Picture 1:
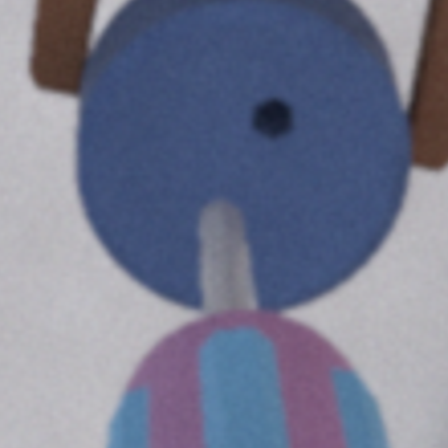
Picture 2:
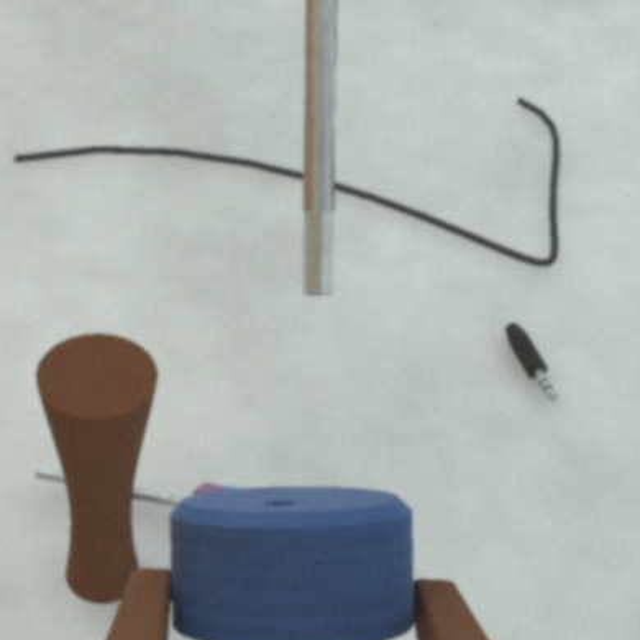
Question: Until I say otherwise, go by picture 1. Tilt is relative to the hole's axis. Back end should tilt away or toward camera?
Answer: away
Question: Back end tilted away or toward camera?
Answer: toward
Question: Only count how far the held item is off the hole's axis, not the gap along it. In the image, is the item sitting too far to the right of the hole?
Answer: No
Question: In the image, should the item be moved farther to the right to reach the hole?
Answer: Yes
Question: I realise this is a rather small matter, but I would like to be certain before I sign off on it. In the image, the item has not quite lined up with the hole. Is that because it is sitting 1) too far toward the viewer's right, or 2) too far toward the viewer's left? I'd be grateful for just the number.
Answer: 2
